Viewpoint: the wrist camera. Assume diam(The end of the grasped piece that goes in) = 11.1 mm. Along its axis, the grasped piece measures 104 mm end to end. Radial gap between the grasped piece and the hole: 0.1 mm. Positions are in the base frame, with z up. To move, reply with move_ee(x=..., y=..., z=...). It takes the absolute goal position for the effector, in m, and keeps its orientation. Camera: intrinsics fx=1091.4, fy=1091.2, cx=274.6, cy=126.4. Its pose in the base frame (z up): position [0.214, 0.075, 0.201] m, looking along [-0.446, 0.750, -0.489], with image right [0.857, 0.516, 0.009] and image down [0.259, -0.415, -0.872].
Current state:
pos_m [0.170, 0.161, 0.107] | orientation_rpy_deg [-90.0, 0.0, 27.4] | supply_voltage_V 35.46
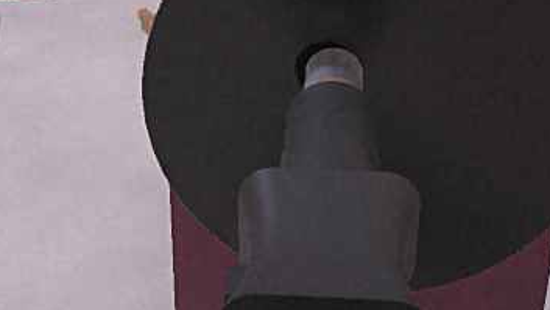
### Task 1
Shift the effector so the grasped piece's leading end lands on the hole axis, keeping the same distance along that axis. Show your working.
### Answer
Now at [0.170, 0.161, 0.107]
Move by [-0.001, -0.001, 0.000]
x: 0.170 - 0.001 = 0.169
y: 0.161 - 0.001 = 0.160
z: 0.107 + 0.000 = 0.107
So: move_ee(x=0.169, y=0.160, z=0.107)
